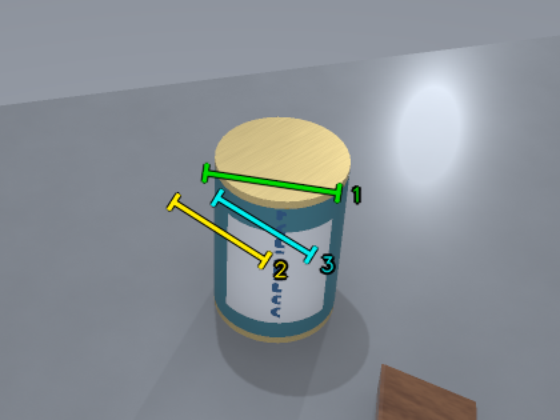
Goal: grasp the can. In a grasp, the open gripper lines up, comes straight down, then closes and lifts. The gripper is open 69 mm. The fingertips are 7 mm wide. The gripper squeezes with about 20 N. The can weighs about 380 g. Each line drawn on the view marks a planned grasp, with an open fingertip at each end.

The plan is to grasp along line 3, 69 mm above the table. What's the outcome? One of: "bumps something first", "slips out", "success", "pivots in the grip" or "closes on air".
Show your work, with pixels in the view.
Open fingertips: (217, 197) and (310, 254)
Way in: a finger hits the can at (219, 141).
Answer: bumps something first
